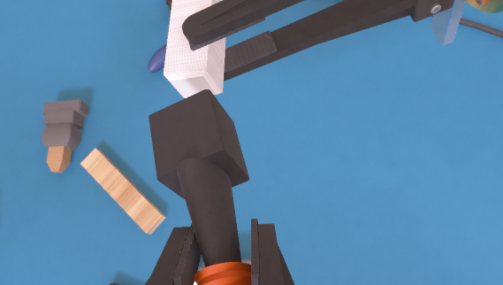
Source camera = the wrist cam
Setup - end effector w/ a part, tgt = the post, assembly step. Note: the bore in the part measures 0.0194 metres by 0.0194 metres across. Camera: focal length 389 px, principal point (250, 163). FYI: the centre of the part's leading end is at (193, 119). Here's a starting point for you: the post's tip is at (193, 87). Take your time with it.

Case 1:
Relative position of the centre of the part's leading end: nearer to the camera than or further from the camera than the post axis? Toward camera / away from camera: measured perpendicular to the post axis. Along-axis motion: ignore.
nearer

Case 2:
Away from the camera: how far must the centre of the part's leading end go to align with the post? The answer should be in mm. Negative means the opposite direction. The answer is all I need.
17.0

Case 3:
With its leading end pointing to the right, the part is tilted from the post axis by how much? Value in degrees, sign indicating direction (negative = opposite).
-13

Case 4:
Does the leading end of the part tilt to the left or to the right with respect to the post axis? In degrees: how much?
13 degrees left

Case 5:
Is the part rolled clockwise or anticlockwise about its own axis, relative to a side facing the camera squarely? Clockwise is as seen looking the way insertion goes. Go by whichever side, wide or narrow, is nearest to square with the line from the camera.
anticlockwise

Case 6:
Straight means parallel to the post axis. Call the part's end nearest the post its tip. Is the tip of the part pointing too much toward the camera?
No

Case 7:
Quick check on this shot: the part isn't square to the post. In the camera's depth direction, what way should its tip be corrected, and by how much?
Toward the camera, 14°

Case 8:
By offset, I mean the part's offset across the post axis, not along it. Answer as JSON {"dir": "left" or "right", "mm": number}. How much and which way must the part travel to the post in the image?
{"dir": "left", "mm": 0.8}

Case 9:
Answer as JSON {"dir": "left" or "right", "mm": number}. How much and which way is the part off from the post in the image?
{"dir": "right", "mm": 0.8}

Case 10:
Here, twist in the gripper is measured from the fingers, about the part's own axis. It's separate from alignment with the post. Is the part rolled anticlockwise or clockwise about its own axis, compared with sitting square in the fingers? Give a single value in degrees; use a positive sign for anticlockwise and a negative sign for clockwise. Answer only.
19

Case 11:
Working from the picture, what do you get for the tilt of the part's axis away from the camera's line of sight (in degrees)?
51

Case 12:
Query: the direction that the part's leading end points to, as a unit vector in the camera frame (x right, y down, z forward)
[-0.24, -0.83, 0.51]

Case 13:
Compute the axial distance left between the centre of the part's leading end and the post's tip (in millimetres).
22.6

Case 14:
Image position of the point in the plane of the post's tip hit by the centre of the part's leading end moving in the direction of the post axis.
(198, 63)

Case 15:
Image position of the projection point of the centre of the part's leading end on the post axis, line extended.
(189, 139)
